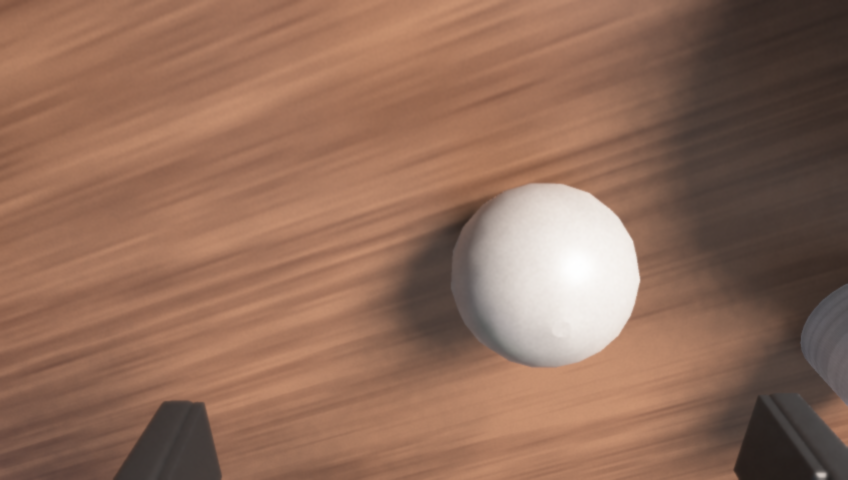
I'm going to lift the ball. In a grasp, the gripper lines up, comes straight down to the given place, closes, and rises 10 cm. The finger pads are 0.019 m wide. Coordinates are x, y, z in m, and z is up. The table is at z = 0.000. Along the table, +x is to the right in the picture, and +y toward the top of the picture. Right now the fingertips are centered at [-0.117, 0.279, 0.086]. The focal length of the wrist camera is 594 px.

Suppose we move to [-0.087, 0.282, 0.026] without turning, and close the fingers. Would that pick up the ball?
Yes.
